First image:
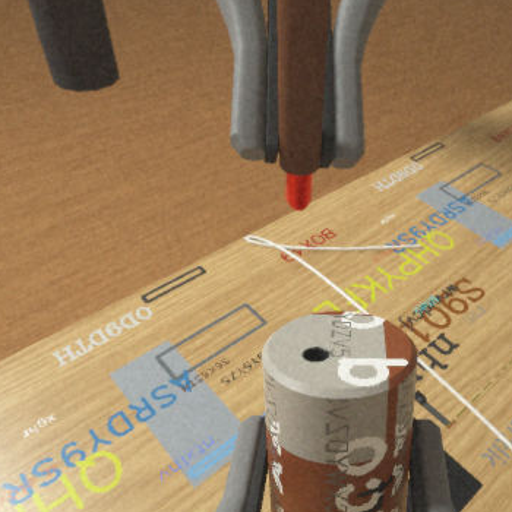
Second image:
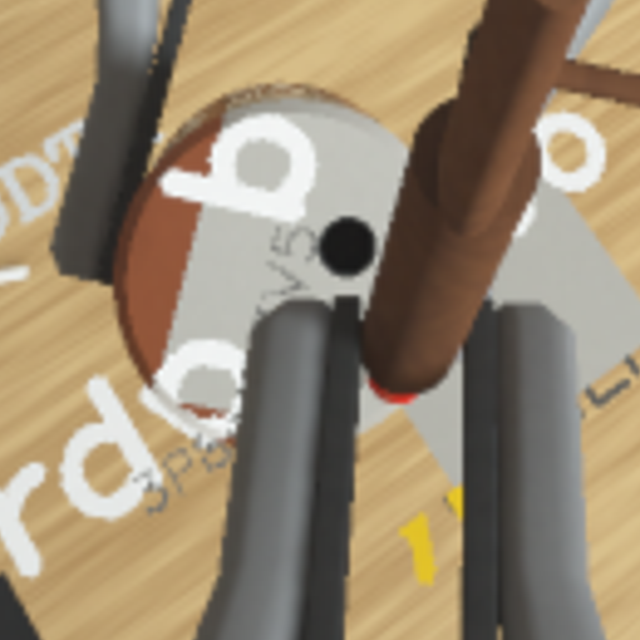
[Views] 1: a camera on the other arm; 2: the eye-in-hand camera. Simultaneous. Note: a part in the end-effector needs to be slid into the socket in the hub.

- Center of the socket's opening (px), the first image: (315, 354)
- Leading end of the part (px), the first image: (298, 205)
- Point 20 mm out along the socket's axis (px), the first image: (314, 249)
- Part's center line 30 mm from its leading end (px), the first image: (303, 21)
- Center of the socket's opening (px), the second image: (347, 246)
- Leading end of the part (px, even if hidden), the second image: (395, 377)
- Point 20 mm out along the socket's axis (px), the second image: (363, 283)
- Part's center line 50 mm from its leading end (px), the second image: (497, 101)
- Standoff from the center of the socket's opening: 25.9 mm
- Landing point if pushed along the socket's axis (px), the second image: (368, 313)
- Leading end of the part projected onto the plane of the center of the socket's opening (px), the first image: (301, 339)

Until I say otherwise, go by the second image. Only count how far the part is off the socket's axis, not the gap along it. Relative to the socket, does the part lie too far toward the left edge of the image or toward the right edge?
It lies too far toward the right edge.

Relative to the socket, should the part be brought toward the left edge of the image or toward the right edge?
It should be brought toward the left edge.

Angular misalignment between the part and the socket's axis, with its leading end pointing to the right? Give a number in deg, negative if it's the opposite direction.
-0.6

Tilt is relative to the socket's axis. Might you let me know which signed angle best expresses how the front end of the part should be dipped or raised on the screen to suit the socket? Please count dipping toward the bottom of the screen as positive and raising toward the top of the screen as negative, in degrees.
-24.2°

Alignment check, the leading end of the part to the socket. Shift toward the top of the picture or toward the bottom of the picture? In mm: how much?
Up, 5.4 mm
